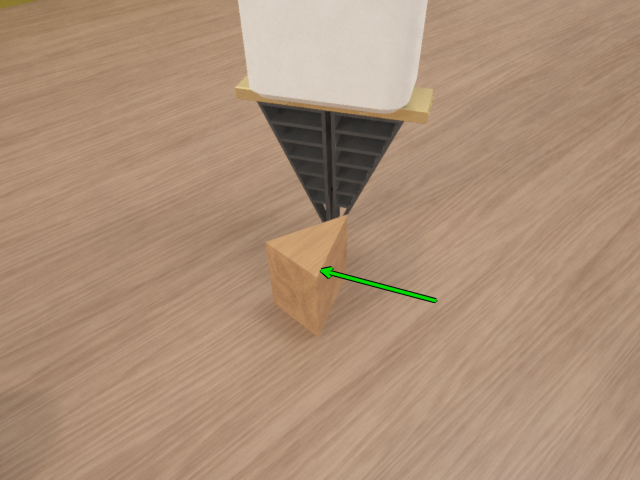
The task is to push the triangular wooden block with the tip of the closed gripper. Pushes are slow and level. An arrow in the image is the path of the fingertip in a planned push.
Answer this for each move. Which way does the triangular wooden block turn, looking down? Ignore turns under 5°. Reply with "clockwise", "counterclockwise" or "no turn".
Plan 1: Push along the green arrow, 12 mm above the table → counterclockwise
